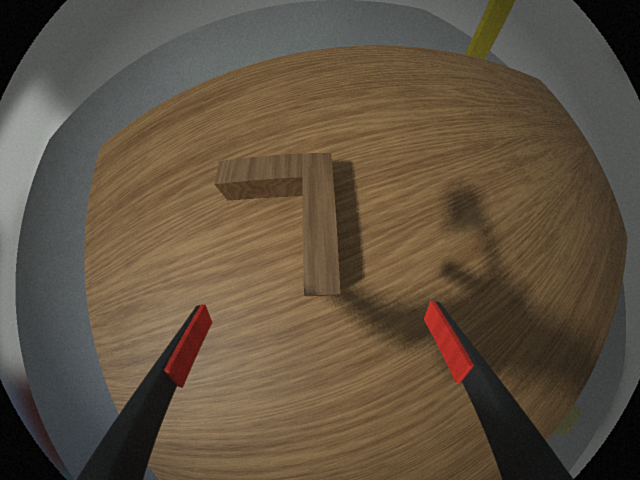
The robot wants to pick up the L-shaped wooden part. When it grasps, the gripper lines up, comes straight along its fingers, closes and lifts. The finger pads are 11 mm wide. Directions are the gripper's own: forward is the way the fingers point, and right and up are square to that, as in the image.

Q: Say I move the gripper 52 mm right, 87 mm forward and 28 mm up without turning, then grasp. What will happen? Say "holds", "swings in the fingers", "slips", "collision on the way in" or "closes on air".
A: collision on the way in

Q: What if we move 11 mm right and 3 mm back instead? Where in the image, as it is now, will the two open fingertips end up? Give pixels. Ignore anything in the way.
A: (227, 320) and (448, 311)

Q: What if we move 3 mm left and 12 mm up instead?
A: (196, 291) and (427, 289)

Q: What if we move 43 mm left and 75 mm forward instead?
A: (201, 244) and (326, 243)

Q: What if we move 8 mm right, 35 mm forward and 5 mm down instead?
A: (247, 280) and (412, 277)
